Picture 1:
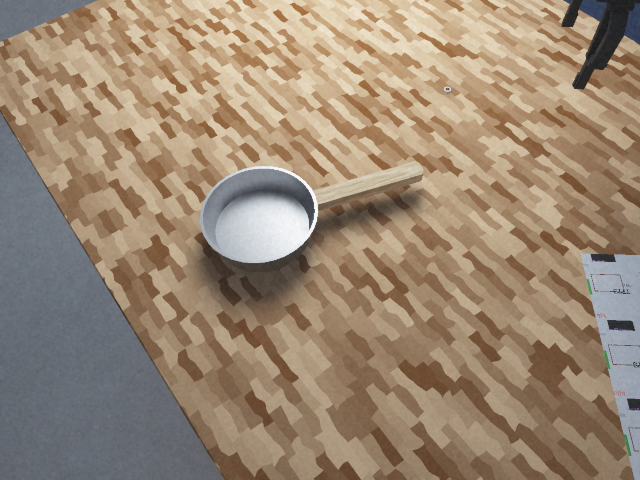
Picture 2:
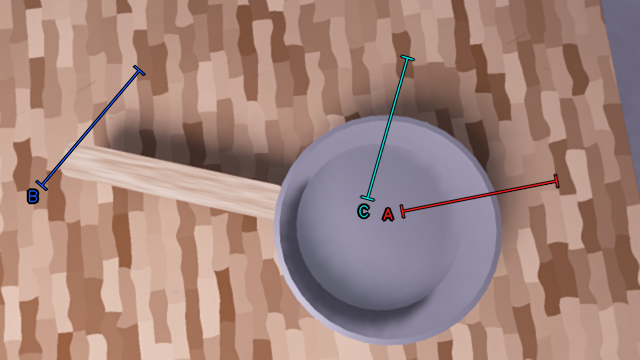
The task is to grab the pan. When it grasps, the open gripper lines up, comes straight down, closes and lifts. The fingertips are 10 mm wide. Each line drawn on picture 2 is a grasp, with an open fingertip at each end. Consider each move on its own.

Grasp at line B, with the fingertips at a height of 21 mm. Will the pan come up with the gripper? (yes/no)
no

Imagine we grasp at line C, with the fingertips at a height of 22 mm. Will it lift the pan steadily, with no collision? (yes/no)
no

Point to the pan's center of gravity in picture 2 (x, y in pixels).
(362, 221)
